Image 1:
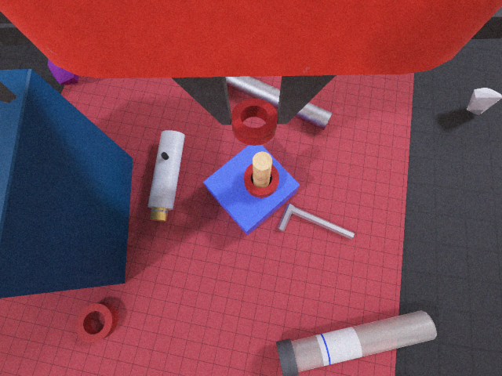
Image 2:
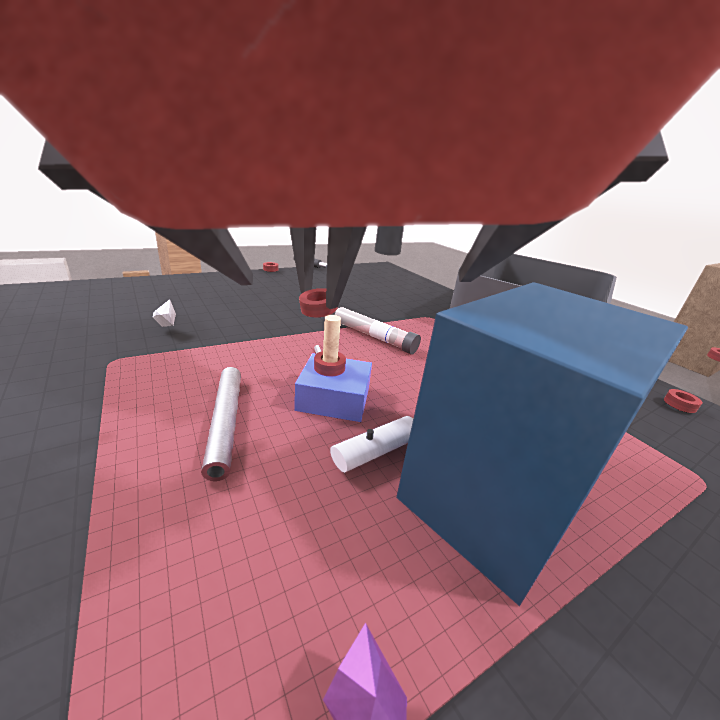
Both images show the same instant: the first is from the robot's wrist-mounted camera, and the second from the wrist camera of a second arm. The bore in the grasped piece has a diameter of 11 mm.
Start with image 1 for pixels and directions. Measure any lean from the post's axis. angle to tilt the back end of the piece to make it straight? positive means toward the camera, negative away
+10.6°
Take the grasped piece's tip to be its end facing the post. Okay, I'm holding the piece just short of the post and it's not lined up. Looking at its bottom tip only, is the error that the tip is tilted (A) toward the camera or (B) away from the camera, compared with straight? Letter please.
A
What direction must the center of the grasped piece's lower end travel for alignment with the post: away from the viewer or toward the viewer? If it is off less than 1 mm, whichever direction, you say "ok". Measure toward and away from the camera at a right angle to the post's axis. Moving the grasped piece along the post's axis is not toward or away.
toward
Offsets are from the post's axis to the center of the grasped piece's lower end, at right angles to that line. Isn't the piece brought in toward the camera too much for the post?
No
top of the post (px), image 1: (262, 160)
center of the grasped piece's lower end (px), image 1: (254, 127)
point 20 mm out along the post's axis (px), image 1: (263, 141)
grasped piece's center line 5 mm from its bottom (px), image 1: (254, 119)
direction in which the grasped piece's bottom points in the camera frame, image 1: [-0.01, 0.44, 0.90]
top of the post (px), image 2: (332, 318)
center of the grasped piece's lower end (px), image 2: (319, 309)
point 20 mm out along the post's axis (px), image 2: (335, 281)
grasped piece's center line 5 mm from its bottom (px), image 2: (318, 299)
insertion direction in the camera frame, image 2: [-0.10, 0.87, 0.48]
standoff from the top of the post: 8.4 mm
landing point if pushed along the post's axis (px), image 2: (318, 324)
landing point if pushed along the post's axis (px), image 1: (254, 136)
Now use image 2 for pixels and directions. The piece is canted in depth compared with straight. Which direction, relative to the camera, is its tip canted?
Away from the camera
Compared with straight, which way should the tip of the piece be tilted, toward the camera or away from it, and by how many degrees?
Toward the camera, 5.7°
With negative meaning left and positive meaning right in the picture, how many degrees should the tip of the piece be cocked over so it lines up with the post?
-8.9°
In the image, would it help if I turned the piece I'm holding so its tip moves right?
No
